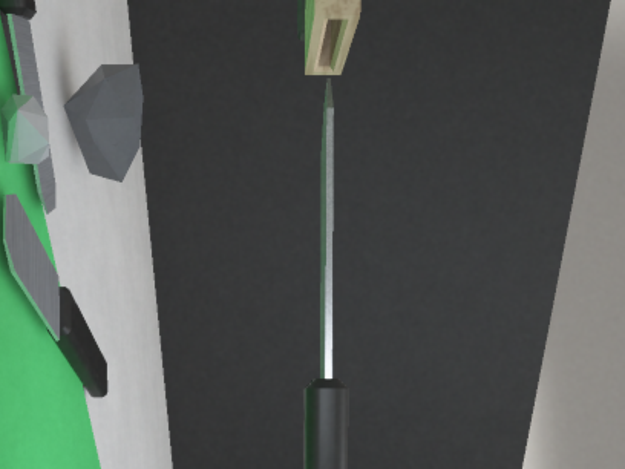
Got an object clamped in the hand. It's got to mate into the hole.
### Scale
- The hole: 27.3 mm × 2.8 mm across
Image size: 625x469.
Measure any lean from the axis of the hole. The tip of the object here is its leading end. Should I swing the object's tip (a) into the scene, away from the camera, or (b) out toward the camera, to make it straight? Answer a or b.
b

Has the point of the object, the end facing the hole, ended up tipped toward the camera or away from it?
Away from it

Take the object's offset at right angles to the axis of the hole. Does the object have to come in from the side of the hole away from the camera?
Yes

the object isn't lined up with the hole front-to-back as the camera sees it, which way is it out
back, away from the camera
